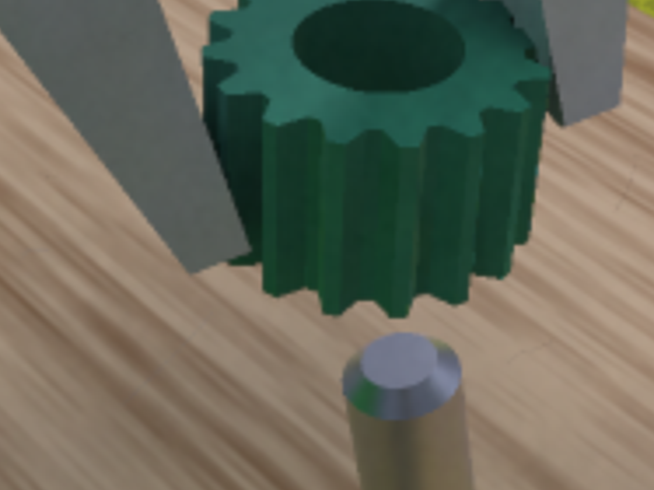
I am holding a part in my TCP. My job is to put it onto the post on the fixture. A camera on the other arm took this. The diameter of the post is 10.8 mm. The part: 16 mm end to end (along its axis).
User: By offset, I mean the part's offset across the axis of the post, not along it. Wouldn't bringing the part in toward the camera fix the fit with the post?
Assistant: No

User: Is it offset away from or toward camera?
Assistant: Toward

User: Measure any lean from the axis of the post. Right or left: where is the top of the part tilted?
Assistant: right

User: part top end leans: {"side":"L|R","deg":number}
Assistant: {"side":"R","deg":9}

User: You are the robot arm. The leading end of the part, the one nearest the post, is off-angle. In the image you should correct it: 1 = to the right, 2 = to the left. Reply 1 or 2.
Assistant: 1
